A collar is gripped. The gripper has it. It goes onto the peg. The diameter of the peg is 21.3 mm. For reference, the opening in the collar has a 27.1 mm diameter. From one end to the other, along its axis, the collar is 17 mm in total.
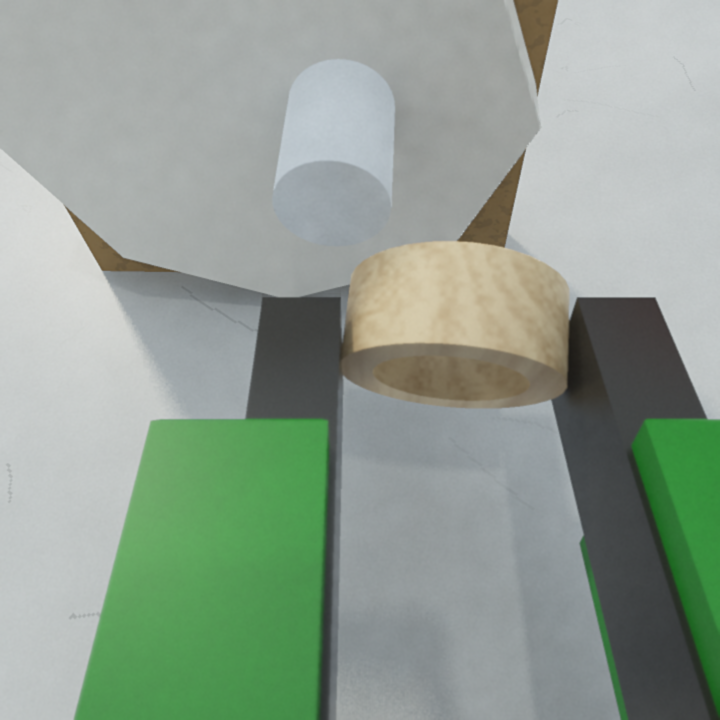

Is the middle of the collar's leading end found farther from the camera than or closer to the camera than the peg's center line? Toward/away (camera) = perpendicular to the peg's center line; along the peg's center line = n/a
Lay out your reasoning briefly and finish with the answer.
Leading end at [457, 291], peg at [331, 206]
Gap along the axis ≈ 10.9 mm
Pushed straight on, it lands at [455, 245]
Its miss has a component of 36.5 px farther from the camera
Scale that way ≈ 3.76 px/mm
Offset = 36.5 / 3.76 = 9.7 mm
So: farther
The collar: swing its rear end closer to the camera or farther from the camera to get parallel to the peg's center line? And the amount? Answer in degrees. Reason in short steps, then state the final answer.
Leading end at [457, 291]
10 mm back along its center line: [452, 343]
If it were straight, that would be at [458, 337]
The difference has a component of 7.8 px farther from the camera
At about 3.18 px/mm, that's 7.8 / 3.18 = 2.5 mm
Its rear end leans asin(2.5 / 10) = 14° that way, so its leading end points closer to the camera
So: closer, 14 degrees
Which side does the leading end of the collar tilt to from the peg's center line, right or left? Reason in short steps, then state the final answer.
Leading end at [457, 291]
10 mm back along its center line: [452, 343]
If it were straight, that would be at [458, 337]
The difference has a component of 4.4 px left
At about 5.74 px/mm, that's 4.4 / 5.74 = 0.8 mm
Its rear end leans asin(0.8 / 10) = 5° that way, so its leading end points right
So: right
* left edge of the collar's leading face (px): [351, 281]
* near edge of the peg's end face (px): [327, 160]
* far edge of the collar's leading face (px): [449, 328]
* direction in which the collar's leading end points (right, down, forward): [0.12, -0.95, 0.29]
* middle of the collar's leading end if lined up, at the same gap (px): [327, 253]
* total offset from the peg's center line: 25.0 mm
